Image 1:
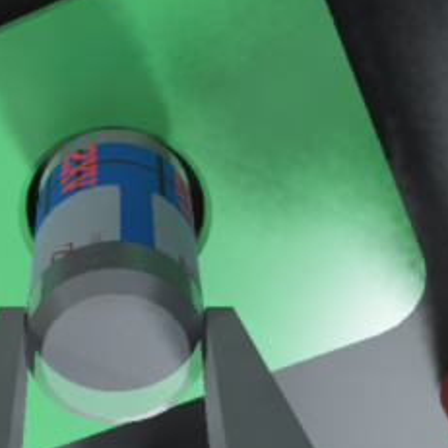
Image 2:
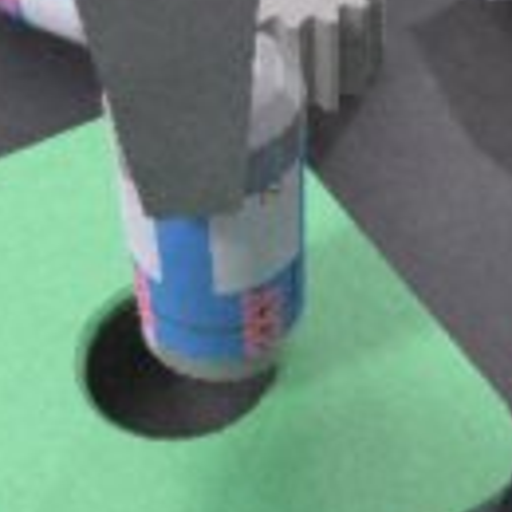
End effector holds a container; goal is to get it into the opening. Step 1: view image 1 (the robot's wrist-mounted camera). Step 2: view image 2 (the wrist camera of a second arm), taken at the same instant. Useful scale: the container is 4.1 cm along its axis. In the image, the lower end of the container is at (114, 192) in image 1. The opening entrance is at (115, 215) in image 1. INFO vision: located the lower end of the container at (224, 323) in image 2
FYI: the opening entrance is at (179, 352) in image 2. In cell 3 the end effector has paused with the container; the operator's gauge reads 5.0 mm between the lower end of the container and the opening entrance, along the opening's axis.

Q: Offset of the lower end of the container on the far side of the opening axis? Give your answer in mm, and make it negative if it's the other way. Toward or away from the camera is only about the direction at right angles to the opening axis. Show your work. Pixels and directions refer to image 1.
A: Image 1: leading end at (114, 192), opening at (115, 215)
Image 2: leading end at (224, 323), opening at (179, 352)
Let g be the gap along the axis, d the offset away from image 1's camera, and s the offset to the right in image 1
s ≈ -0.2 mm
In image 1 it looks -3.1 mm out along the axis: 0.48 g + 0.88 d = -3.1
In image 2 it looks 2.6 mm out along the axis: 0.61 g + 0.1 d - 0.79 s = 2.6
Solving: g = 5.0 mm, d = -6.3 mm
Final answer: -6.3

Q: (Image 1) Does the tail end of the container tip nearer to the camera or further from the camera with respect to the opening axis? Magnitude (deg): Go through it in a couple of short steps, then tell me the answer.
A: Leading end at (114, 192)
30 mm back along its center line: (115, 306)
If it were straight, that would be at (110, 311)
The difference has a component of 5.0 px nearer to the camera
At about 7.23 px/mm, that's 5.0 / 7.23 = 0.7 mm
Its tail end leans asin(0.7 / 30) = 1° that way, so its leading end points further from the camera
Final answer: 1° nearer

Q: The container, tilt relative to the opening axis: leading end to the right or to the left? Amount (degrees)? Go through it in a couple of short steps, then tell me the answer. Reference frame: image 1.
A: Leading end at (114, 192)
30 mm back along its center line: (115, 306)
If it were straight, that would be at (110, 311)
The difference has a component of 4.3 px to the right
At about 8.57 px/mm, that's 4.3 / 8.57 = 0.5 mm
Its tail end leans asin(0.5 / 30) = 1° that way, so its leading end points to the left
Final answer: 1° left
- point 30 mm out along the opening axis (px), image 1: (111, 332)
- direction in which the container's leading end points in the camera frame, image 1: [0.00, -0.51, 0.86]
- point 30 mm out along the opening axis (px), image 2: (150, 188)
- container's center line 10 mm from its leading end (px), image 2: (219, 272)
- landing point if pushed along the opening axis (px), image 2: (227, 347)
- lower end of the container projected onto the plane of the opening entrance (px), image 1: (114, 175)
